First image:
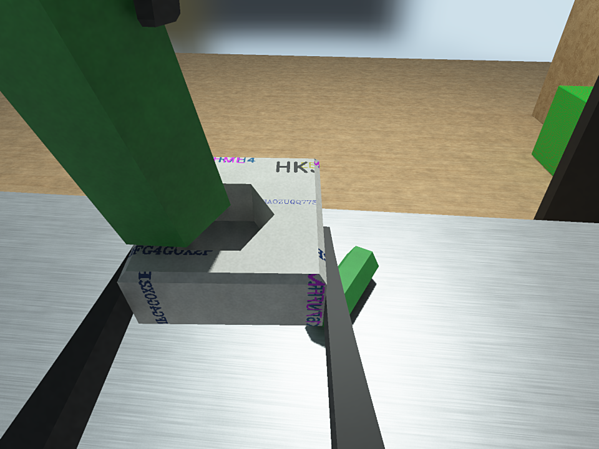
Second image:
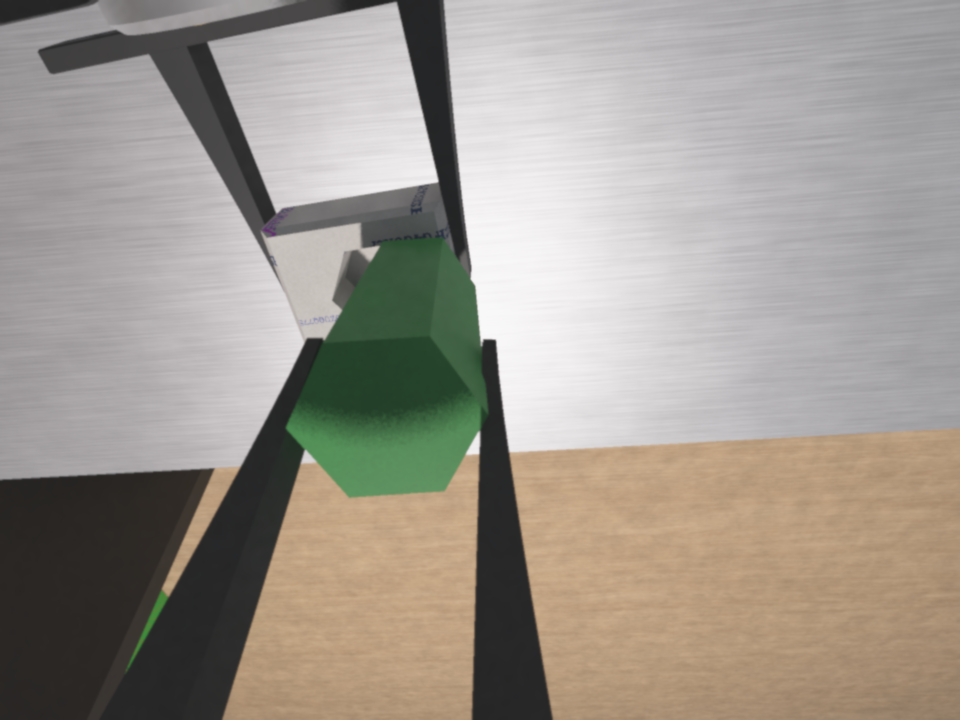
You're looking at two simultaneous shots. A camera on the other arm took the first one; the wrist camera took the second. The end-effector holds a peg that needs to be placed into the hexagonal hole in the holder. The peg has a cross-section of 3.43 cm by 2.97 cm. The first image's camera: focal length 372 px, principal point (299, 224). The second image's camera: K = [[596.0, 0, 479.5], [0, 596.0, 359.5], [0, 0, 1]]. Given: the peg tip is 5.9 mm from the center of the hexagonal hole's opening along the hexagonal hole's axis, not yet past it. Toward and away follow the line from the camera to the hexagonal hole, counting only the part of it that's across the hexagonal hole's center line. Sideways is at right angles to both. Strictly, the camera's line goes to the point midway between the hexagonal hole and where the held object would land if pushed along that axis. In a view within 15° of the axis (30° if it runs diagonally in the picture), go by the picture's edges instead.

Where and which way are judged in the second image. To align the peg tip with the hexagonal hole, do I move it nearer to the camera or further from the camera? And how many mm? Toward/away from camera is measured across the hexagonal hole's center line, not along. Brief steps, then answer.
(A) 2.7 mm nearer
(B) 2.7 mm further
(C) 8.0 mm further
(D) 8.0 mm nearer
The second image: leading end at (417, 289), hexagonal hole at (385, 292)
The first image: leading end at (173, 203), hexagonal hole at (217, 213)
Let g be the gap along the axis, d the offset away from the second image's camera, and s the offset to the right in the second image
s ≈ 8.6 mm
In the second image it looks -4.5 mm out along the axis: 0.48 g + 0.88 d - 0.04 s = -4.5
In the first image it looks 5.1 mm out along the axis: 0.75 g + 0.45 d + 0.49 s = 5.1
Solving: g = 6.0 mm, d = -8.0 mm
So: C

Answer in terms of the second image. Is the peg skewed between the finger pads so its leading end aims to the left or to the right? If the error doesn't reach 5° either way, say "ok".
ok

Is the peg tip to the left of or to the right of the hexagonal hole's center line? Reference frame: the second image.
Right

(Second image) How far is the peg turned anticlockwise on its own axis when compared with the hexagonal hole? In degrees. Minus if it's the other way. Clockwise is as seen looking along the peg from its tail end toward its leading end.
-7

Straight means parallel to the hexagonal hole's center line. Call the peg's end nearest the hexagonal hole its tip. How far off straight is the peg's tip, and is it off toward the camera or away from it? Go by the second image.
11°, away from the camera

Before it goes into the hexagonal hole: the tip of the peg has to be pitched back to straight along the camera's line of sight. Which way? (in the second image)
Toward the lens

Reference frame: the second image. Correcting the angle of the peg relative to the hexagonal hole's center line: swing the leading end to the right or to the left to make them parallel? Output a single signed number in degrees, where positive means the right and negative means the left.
+1
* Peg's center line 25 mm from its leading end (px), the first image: (135, 134)
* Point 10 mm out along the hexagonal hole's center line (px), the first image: (212, 187)
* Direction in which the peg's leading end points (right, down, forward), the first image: [0.09, 0.60, 0.79]
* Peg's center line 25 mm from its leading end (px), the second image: (411, 316)
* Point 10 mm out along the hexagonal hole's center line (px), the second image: (379, 308)
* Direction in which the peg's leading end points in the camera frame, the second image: [-0.03, -0.38, 0.92]
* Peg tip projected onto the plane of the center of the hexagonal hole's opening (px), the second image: (420, 281)
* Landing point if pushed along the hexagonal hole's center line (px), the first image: (177, 218)
